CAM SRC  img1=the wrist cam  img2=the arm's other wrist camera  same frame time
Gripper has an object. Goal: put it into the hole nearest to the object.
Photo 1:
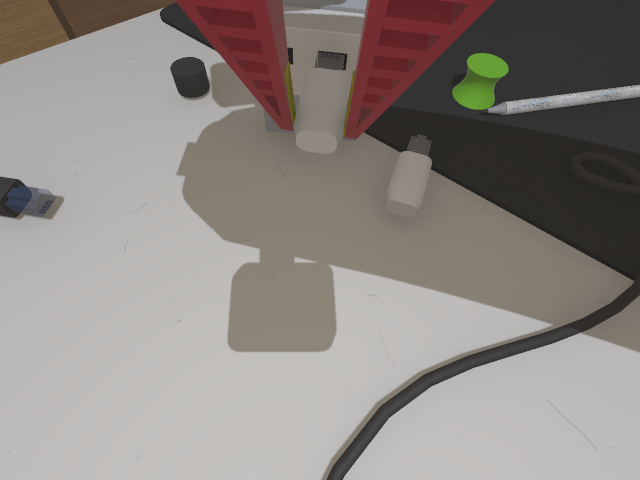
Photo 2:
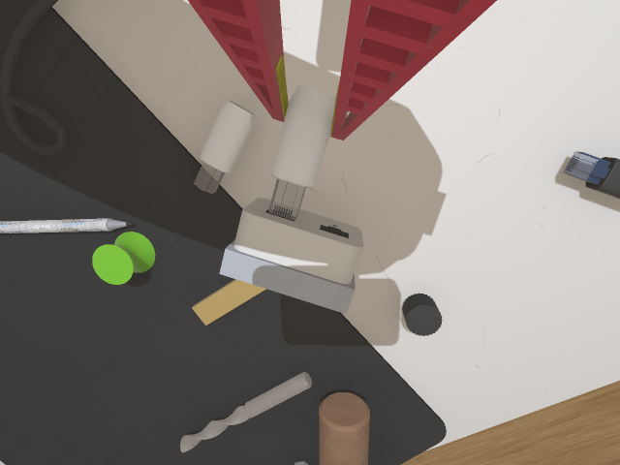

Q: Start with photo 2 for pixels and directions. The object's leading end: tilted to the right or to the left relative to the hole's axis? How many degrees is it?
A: 0°

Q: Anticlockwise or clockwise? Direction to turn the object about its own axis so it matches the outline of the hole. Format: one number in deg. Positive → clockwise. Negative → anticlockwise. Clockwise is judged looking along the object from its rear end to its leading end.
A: -1

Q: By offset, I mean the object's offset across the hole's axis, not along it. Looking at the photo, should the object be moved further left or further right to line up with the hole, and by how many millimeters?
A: Further left, 0.7 mm

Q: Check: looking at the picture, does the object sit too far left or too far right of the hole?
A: Too far right
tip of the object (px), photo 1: x=330, y=60
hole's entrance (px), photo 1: x=332, y=60
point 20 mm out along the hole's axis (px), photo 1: x=327, y=89
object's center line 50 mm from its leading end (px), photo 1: x=316, y=142
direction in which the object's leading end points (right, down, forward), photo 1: [0.12, -0.85, 0.52]
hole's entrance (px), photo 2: x=281, y=214
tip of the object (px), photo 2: x=282, y=215
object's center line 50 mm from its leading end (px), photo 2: x=317, y=92
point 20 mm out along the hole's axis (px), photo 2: x=294, y=168
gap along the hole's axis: 0.1 mm
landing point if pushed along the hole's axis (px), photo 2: x=282, y=215
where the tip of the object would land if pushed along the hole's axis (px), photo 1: x=330, y=60

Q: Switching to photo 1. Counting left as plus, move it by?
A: -0.7 mm
